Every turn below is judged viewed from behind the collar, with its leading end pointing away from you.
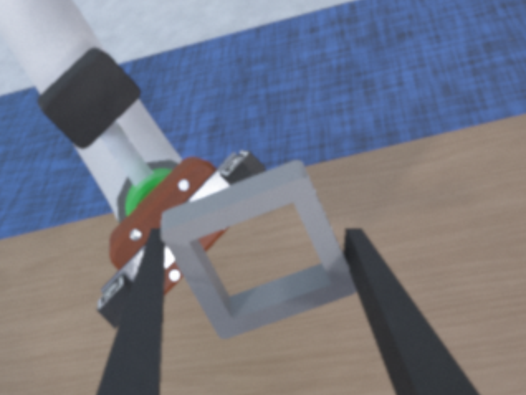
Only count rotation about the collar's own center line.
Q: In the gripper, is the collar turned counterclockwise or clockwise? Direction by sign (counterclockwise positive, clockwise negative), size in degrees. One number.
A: 25
